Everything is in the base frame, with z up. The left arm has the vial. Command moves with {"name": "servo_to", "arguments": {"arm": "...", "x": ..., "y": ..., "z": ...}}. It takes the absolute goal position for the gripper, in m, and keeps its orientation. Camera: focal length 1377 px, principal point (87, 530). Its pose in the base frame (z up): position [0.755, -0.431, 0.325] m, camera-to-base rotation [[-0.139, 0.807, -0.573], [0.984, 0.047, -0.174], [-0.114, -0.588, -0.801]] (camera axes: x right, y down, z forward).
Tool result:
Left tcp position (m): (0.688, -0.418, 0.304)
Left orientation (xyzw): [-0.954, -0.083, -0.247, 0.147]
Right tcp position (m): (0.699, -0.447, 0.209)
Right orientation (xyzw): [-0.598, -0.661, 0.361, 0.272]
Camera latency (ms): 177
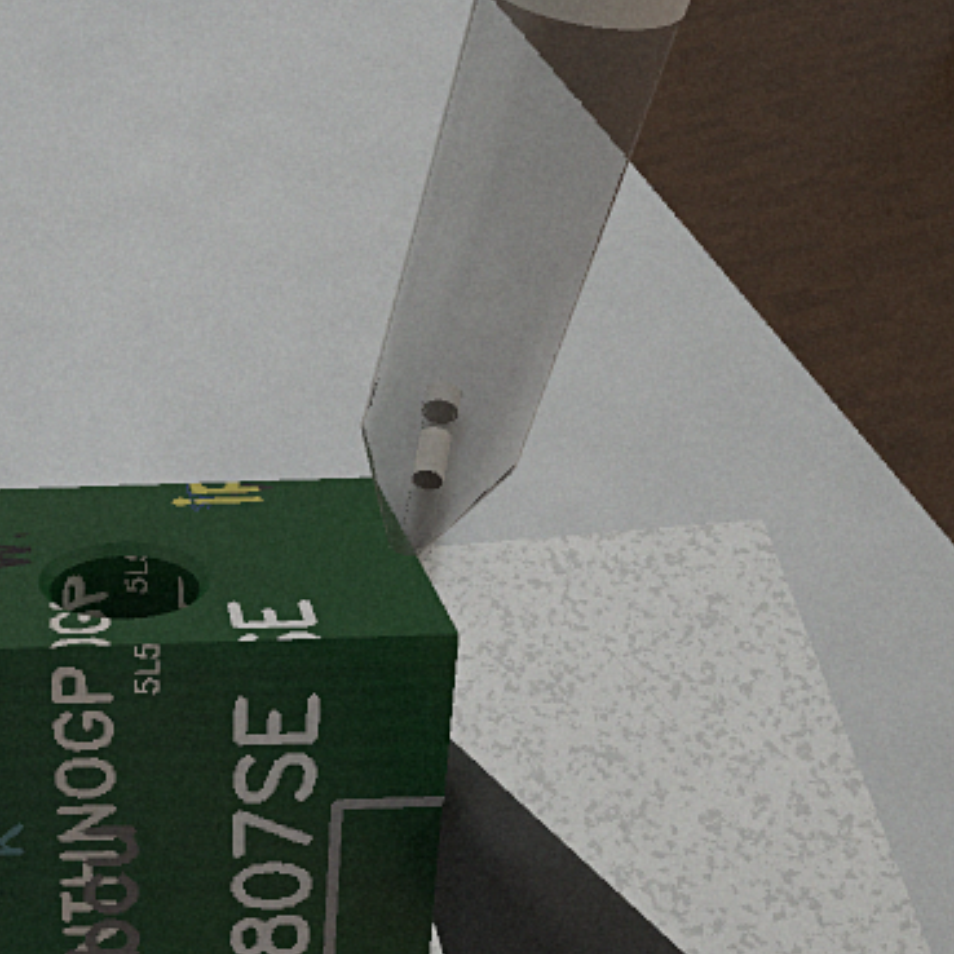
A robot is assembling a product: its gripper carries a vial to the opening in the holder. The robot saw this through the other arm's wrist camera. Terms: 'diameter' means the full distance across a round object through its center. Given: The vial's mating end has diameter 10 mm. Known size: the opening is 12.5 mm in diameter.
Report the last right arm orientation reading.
[-0.598, -0.661, 0.361, 0.272]
